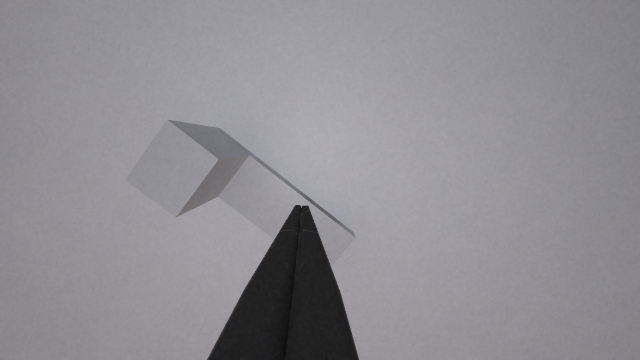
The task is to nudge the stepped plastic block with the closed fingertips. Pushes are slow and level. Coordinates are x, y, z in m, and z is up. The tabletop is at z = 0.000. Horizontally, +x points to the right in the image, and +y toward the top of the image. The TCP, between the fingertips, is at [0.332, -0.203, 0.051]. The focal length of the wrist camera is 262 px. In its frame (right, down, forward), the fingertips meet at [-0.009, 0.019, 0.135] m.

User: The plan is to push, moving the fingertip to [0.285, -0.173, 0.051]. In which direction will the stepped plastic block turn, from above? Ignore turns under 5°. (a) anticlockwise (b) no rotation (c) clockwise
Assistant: a

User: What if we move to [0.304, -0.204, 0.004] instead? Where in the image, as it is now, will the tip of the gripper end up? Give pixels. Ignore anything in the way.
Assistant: [267, 198]

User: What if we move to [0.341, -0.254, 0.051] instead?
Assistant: [319, 307]

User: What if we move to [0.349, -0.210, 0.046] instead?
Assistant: [334, 225]

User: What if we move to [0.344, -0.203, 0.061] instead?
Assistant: [326, 222]
